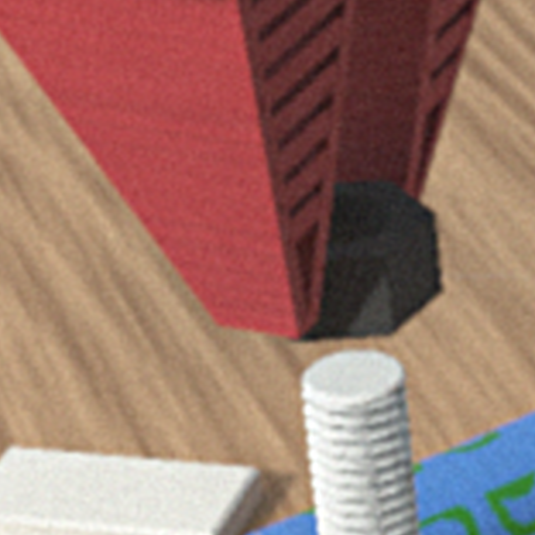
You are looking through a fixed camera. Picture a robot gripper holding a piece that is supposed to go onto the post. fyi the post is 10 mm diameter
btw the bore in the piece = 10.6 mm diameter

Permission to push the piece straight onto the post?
Yes. It's lined up and straight, so guide it straight on.
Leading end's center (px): (345,301)
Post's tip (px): (353,373)
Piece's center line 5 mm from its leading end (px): (339,253)
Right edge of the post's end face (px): (403,368)
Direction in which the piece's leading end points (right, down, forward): [0.07, 0.84, 0.53]
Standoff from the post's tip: 7.7 mm
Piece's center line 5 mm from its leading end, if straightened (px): (340,253)
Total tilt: 1°
